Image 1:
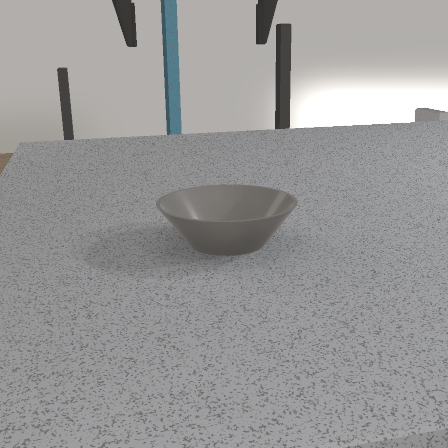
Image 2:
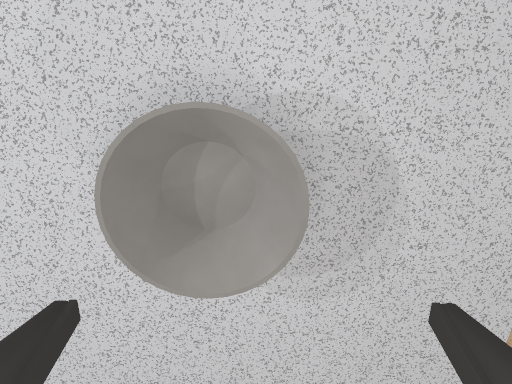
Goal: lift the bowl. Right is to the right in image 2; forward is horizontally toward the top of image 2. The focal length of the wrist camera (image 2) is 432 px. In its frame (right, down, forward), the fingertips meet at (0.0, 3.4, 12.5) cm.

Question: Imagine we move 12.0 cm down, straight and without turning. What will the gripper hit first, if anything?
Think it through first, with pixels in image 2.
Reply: Path of the gripper's tip: (254, 310) to (255, 171)
Height above the table: 18.1 cm to 6.1 cm
Nothing is in the way.
Answer: Nothing

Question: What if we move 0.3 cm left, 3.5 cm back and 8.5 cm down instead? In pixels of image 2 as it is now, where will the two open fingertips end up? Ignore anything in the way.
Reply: (148, 260) and (349, 261)

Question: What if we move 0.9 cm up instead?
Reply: (67, 330) and (441, 332)

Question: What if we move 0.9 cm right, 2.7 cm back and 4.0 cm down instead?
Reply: (151, 302) and (404, 304)
